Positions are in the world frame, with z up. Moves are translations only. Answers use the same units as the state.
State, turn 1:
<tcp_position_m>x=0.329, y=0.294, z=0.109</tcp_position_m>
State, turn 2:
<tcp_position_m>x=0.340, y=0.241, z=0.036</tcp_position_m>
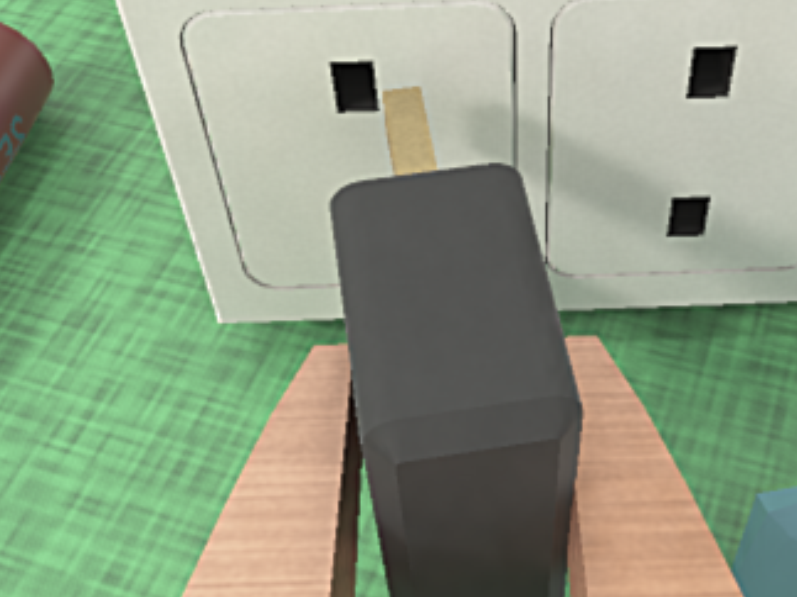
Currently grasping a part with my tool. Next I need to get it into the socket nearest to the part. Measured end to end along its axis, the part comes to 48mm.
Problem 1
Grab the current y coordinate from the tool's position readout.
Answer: 0.241
